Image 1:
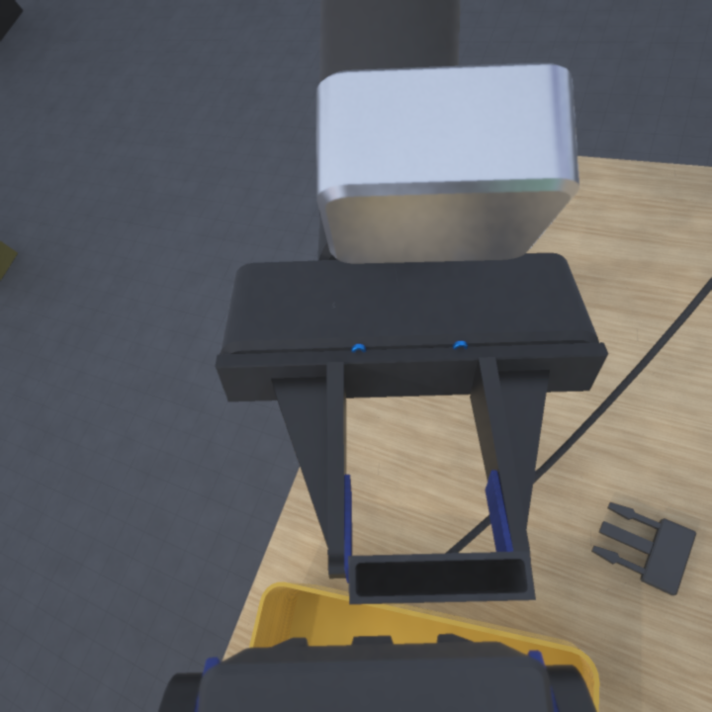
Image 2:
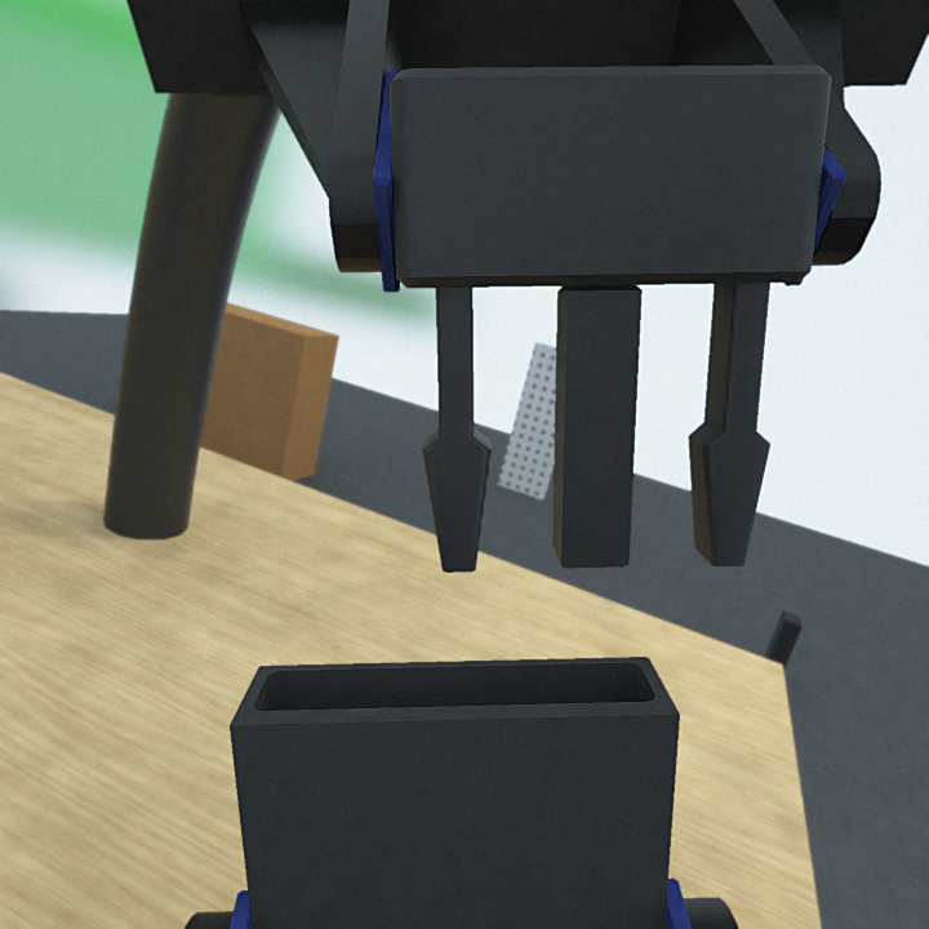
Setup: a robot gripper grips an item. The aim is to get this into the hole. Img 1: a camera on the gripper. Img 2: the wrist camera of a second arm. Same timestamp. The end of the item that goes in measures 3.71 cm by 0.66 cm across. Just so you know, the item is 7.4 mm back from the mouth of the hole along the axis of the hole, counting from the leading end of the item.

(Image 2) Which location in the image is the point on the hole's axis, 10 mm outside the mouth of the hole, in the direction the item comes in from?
(453, 590)

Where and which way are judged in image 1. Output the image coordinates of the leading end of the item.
(372, 653)

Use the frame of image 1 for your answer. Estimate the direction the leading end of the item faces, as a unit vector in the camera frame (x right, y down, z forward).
[0.03, 0.37, 0.93]

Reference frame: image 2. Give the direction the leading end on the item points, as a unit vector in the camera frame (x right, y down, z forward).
[0.01, 0.97, 0.25]

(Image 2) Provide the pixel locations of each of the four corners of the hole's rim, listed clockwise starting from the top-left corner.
(269, 671), (638, 662), (658, 701), (250, 711)

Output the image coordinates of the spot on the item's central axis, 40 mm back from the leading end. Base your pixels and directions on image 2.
(601, 181)

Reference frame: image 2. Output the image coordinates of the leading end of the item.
(589, 558)

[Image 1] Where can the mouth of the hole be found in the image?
(440, 577)

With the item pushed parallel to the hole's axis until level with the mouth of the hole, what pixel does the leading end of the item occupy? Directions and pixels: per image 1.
(372, 649)

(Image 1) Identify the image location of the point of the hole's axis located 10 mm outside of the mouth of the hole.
(446, 577)

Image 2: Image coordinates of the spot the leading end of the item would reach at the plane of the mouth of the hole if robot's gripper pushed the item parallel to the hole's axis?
(587, 618)

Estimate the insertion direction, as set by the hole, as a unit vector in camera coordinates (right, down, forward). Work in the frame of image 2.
[0.01, 0.97, 0.25]

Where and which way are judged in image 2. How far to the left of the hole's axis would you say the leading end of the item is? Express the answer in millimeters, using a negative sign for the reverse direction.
-13.8

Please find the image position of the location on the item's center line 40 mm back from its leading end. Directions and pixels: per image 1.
(373, 693)

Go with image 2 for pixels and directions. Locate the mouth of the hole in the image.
(455, 685)

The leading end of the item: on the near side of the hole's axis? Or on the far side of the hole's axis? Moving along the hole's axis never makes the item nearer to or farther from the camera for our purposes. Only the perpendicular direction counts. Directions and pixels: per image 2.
Far side

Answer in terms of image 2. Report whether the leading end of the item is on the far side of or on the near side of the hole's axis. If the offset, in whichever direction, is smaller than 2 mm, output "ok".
Far side

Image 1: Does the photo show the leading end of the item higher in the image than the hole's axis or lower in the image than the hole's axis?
Lower
